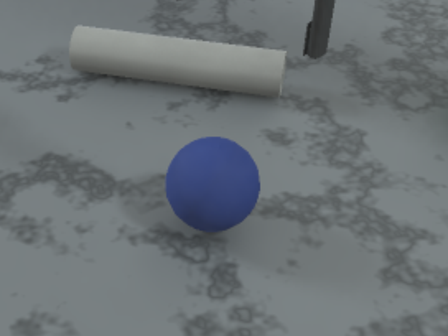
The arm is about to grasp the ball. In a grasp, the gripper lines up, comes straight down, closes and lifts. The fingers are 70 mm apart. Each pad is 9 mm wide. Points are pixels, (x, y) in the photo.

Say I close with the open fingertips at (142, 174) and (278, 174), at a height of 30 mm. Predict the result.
It's held firmly, and lifts cleanly.
